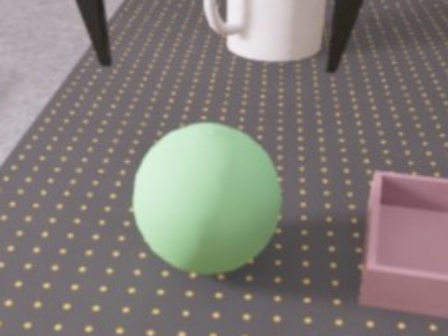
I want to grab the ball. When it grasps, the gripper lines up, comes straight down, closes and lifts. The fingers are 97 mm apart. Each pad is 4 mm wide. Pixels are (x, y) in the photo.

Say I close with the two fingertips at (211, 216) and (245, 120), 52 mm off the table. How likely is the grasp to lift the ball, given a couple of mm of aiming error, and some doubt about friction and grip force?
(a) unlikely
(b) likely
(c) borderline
c
